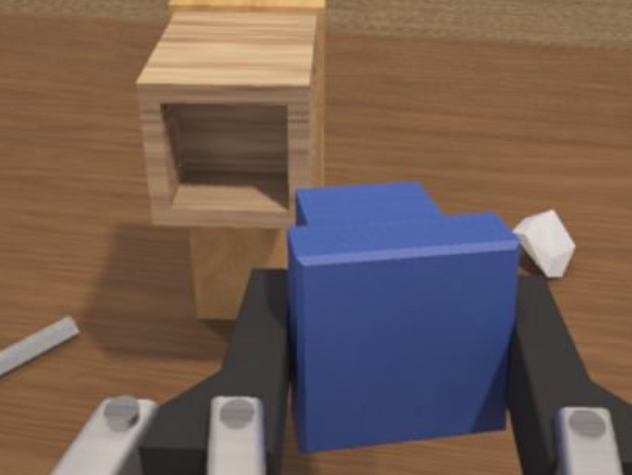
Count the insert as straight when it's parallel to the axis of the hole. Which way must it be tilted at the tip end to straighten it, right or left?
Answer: right
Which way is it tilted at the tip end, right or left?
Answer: left
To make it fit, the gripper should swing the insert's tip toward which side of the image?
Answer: Right
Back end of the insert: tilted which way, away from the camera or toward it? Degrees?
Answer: Toward the camera, 13°
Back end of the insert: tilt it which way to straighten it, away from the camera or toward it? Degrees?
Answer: Away from the camera, 13°
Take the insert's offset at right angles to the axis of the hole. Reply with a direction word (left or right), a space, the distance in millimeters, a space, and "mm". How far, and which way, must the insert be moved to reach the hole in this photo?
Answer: left 29.4 mm
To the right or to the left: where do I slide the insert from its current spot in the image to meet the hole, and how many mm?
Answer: To the left, 29.4 mm
